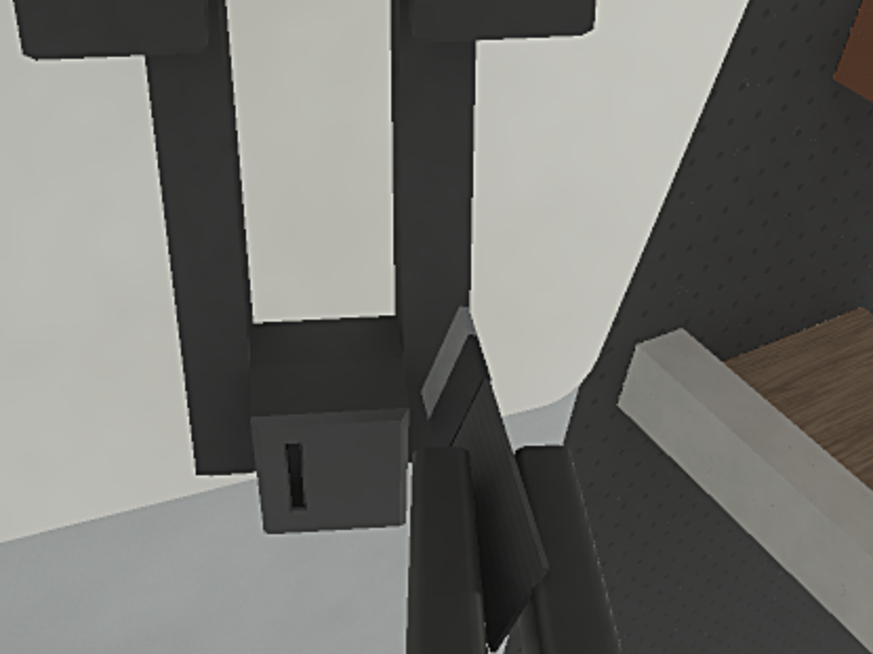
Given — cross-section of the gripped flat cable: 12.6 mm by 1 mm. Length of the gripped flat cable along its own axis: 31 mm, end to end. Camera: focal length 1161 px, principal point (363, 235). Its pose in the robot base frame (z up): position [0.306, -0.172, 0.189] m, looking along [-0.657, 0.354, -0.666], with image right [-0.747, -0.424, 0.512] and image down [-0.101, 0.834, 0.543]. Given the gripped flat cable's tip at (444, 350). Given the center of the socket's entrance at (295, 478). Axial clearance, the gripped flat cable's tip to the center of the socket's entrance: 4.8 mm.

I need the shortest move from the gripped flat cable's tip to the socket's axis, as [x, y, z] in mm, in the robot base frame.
[-1.5, 30.7, -8.7]
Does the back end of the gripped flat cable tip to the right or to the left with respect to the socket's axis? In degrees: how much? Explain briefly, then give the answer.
Tip at (444, 350)
30 mm back along its center line: (516, 605)
If it were straight, that would be at (485, 614)
The difference has a component of 31.3 px to the right
At about 11.82 px/mm, that's 31.3 / 11.82 = 2.6 mm
Its back end leans asin(2.6 / 30) = 5° that way, so its tip points to the left
Answer: 5° right
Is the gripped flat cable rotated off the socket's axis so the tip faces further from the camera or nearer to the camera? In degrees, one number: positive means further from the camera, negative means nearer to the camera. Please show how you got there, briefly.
If it were straight, the gripped flat cable would be seen about 49° from end-on
It's seen about 48° from end-on
Its back end leans 49 - 48 = 1° nearer to the camera, so its tip points further from the camera
Answer: 1
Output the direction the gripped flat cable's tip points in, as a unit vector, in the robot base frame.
[-0.31, -0.21, -0.93]
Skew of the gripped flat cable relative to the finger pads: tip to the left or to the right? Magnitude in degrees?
8° left
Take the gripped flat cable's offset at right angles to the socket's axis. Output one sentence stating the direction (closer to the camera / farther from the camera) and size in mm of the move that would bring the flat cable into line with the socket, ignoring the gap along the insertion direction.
Move it 26.5 mm farther from the camera.
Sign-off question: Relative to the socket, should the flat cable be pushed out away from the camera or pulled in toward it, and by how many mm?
Out away from the camera, 26.5 mm
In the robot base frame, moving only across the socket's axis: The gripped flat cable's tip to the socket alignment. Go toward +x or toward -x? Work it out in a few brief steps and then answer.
Move to the right ≈ -17.8 mm, along [-0.75, -0.49, 0.46]
Move further from the camera ≈ 26.5 mm, along [-0.56, 0.83, -0.02]
x: -17.8 × -0.75 + 26.5 × -0.56 = -1.5 mm
Answer: -x
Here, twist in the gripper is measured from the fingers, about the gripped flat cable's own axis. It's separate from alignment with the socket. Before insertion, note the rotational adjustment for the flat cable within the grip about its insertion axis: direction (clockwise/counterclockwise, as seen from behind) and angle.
Counterclockwise, 17°
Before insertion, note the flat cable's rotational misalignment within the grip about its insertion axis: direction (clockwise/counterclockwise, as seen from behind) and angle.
Clockwise, 17°
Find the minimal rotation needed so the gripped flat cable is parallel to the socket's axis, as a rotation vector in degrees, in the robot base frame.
[-4, 3, 1]
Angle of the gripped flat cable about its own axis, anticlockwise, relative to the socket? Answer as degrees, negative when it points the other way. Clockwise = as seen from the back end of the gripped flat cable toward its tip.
-17
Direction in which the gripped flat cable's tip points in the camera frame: [-0.15, -0.64, 0.75]
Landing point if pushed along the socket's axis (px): (439, 316)
